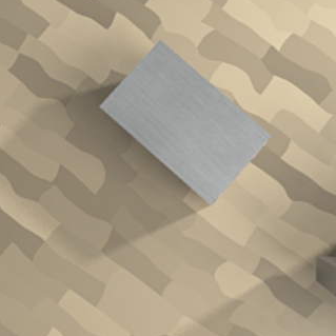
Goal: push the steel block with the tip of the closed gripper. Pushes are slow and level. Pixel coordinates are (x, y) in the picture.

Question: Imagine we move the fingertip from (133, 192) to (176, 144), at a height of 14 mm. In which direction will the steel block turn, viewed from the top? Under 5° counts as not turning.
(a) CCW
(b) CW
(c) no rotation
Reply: c
